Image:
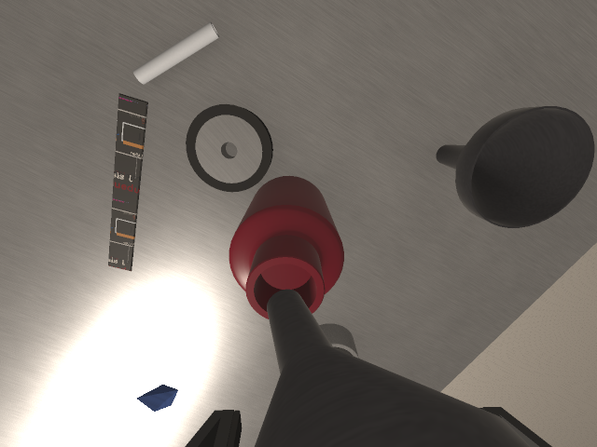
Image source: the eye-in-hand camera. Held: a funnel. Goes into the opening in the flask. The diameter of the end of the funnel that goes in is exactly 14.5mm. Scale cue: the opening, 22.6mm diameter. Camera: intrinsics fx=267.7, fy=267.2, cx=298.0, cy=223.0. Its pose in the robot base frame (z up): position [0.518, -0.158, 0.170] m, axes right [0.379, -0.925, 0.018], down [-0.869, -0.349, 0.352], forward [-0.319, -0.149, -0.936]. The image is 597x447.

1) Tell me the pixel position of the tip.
(284, 304)
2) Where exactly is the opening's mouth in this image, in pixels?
(285, 291)
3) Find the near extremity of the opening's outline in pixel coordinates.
(286, 263)
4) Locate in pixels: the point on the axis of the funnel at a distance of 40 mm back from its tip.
(337, 434)
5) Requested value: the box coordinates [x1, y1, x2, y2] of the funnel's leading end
[266, 289, 301, 319]
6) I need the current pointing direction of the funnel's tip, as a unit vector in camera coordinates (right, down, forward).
[-0.30, -0.34, 0.89]
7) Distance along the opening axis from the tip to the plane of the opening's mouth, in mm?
10.2 mm
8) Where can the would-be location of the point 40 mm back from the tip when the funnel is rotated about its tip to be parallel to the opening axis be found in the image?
(277, 445)
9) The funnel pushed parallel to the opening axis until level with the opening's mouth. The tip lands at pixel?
(285, 286)
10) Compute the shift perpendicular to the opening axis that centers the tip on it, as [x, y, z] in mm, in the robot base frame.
[-1.9, -0.7, 0.0]
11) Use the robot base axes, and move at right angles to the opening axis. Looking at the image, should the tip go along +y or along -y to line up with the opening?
-y
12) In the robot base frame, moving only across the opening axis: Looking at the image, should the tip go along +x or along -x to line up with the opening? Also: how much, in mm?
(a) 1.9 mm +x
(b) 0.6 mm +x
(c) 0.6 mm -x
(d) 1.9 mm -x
d
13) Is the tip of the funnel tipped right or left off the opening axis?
Left
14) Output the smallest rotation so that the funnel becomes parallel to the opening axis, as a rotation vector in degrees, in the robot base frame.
[-15, -6, 0]
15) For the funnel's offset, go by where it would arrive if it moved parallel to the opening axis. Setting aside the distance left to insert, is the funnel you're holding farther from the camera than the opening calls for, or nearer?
Nearer
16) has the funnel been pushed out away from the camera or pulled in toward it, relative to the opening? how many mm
pulled in toward the camera, 2.0 mm
